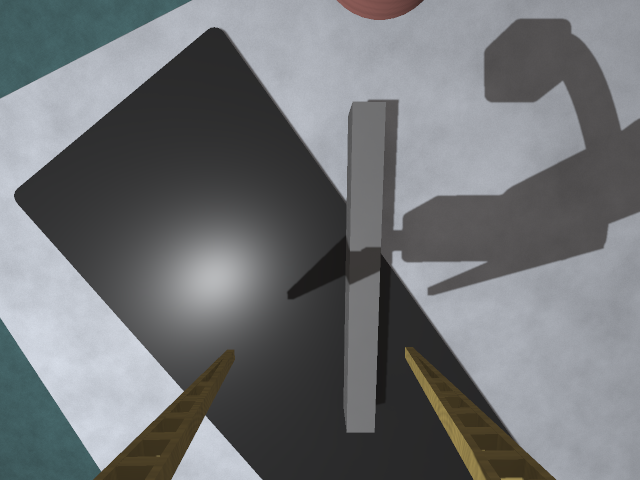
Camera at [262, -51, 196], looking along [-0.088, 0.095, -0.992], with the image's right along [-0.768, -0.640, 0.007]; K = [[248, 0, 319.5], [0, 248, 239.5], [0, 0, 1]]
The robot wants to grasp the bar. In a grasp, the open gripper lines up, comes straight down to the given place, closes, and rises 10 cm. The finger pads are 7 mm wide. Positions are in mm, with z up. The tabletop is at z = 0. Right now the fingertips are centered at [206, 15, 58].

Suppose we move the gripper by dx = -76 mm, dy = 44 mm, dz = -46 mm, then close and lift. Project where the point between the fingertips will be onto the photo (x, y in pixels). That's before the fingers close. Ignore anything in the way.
[356, 412]

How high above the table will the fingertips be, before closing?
12 mm

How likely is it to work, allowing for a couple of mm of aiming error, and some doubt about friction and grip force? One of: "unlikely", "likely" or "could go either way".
likely

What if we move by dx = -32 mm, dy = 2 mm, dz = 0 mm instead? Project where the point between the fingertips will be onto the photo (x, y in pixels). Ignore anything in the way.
[358, 387]

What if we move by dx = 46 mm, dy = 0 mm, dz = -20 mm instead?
[266, 294]

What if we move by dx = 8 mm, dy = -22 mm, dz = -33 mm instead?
[330, 298]

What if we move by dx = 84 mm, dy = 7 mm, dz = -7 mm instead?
[205, 272]

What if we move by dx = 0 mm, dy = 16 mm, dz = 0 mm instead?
[302, 372]

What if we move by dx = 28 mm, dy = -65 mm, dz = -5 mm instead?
[354, 239]
